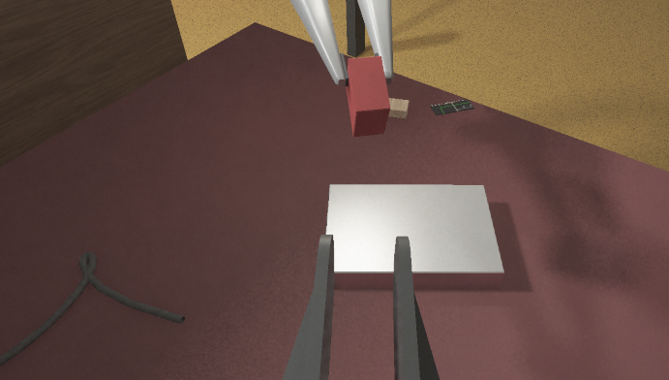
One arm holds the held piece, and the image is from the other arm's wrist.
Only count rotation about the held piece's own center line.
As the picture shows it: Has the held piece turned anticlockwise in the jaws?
Yes

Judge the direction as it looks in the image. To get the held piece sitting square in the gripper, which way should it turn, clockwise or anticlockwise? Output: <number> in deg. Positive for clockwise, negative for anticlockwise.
7
